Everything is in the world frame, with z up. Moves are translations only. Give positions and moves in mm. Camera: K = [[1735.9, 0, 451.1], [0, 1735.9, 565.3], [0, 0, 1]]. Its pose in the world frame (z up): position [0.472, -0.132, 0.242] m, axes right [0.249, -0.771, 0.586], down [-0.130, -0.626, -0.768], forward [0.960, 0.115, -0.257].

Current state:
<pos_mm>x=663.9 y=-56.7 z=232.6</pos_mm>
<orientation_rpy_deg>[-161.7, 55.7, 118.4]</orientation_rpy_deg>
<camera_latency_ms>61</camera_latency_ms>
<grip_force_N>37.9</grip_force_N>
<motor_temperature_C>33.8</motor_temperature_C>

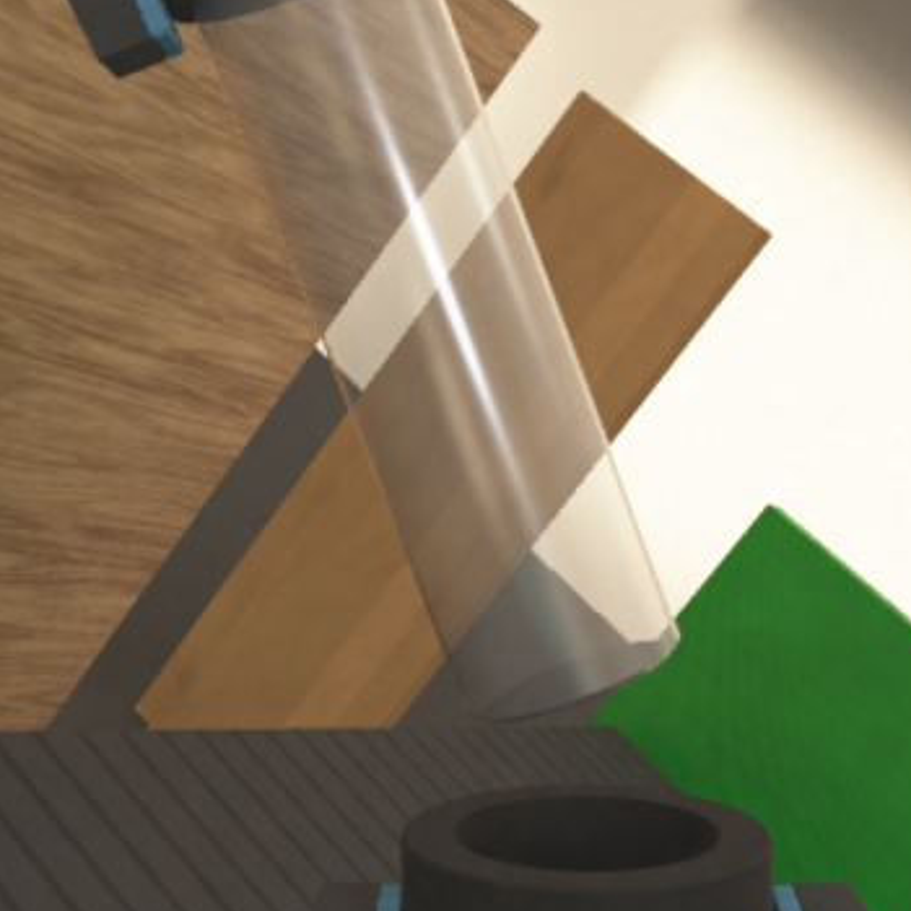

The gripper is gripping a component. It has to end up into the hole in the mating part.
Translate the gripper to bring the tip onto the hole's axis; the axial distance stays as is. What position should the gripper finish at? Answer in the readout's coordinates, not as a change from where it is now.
x=637.5 y=-61.4 z=236.2
